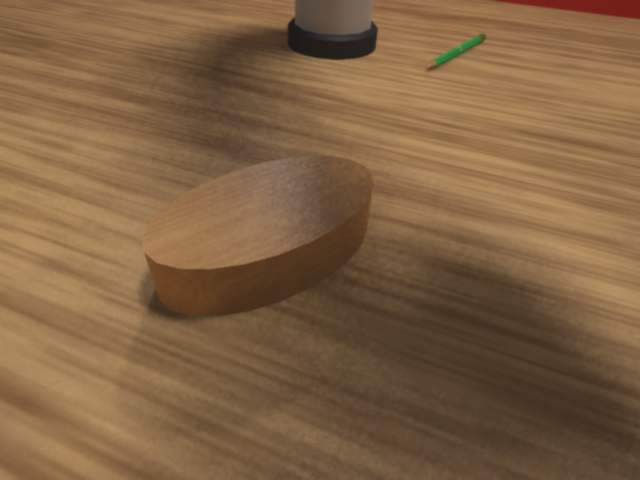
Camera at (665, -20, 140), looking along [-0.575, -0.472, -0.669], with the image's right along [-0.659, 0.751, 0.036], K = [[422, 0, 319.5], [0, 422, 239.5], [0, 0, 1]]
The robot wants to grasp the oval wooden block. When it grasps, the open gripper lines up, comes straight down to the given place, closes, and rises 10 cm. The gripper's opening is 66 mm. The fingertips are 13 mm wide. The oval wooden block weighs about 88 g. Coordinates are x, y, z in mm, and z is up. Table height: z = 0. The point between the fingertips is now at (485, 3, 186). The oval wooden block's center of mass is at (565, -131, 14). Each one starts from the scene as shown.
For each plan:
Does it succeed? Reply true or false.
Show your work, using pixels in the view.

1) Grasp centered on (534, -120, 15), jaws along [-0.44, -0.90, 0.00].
Open fingertips: (307, 171) and (362, 249)
Their height above the table: 15 mm
Way in: clear.
The fingers overlap it by 13 mm from their tips.
Width at the pads: 52 mm
Once gripped, the pads press on it about 20° from head-on.
Weight: about 88 g
Center of mass: (270, 227), 33 mm horizontally from the middle of where it's gripped
The pads can hold that.
Answer: true

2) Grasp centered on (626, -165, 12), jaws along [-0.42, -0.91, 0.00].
Open fingertips: (103, 216) and (114, 322)
Their height above the table: 12 mm
Way in: clear.
Between the pads: nothing. They close 9 mm to the side of it.
Answer: false

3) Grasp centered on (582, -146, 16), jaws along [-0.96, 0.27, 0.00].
Open fingertips: (144, 253) and (283, 204)
Their height above the table: 16 mm
Way in: a finger hits the oval wooden block at (277, 176).
Answer: false

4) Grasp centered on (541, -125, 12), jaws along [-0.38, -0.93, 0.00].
Open fingertips: (288, 176) and (348, 254)
Their height above the table: 12 mm
Way in: clear.
The fingers overlap it by 15 mm from their tips.
Width at the pads: 57 mm
Once gripped, the pads press on it about 15° from head-on.
Weight: about 88 g
Center of mass: (270, 227), 25 mm horizontally from the middle of where it's gripped
The pads can hold that.
Answer: true

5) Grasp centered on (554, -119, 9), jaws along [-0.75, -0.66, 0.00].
Open fingertips: (307, 194) and (305, 288)
Their height above the table: 9 mm
Way in: a finger hits the oval wooden block at (319, 164).
Answer: false

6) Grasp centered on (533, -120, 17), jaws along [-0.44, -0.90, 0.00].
Open fingertips: (308, 167) and (364, 245)
Their height above the table: 17 mm
Way in: clear.
The fingers overlap it by 11 mm from their tips.
Width at the pads: 52 mm
Once gripped, the pads press on it about 20° from head-on.
Weight: about 88 g
Center of mass: (270, 227), 34 mm horizontally from the middle of where it's gripped
The pads can hold that.
Answer: true
